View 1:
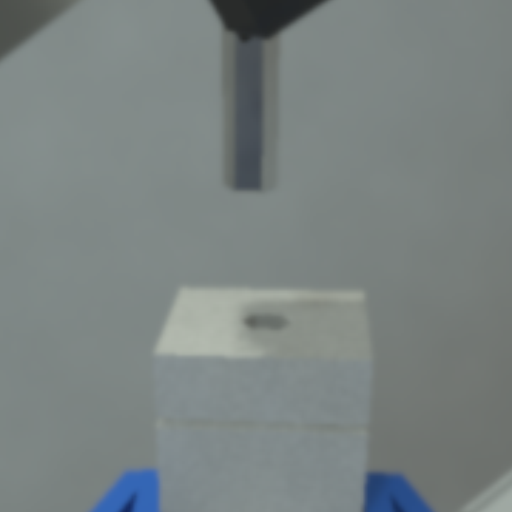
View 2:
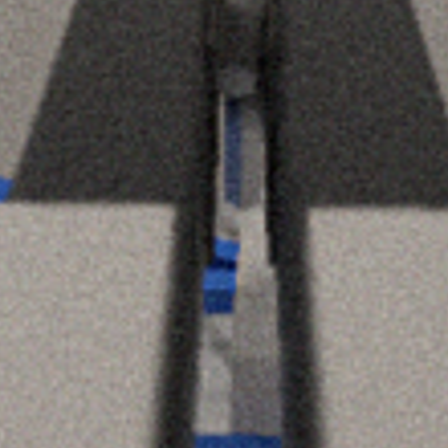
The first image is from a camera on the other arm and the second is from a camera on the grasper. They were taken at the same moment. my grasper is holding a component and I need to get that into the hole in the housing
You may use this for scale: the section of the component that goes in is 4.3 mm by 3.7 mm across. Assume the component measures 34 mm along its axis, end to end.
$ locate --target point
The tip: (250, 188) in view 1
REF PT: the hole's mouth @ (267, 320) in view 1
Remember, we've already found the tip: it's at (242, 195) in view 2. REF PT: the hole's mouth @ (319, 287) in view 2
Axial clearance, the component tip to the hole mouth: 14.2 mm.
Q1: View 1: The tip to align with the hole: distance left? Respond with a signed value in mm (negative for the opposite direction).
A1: -1.6
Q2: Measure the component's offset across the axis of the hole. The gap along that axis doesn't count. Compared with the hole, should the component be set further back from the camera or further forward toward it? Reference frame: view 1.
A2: Further back
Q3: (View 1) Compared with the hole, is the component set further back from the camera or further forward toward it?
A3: Further forward
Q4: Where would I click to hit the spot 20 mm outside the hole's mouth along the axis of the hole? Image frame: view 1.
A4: (270, 98)
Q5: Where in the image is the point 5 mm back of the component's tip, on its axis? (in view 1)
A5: (250, 123)
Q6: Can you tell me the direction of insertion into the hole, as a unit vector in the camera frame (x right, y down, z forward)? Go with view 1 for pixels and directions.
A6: [0.00, 0.91, 0.42]
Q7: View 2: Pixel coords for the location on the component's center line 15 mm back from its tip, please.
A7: (244, 103)
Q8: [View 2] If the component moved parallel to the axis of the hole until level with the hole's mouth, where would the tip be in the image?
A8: (241, 272)
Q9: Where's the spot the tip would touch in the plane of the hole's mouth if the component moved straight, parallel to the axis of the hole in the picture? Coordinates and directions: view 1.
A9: (249, 354)
